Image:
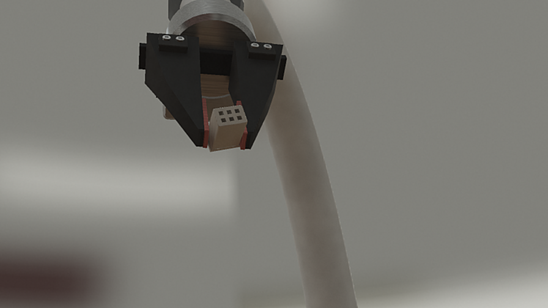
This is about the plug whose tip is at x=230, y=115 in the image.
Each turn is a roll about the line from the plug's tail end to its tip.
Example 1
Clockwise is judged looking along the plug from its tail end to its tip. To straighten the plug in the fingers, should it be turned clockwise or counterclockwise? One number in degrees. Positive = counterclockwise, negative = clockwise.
15.0
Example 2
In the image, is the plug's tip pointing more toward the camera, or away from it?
toward
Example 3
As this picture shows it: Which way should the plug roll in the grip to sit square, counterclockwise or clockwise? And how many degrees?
clockwise, 15.0°
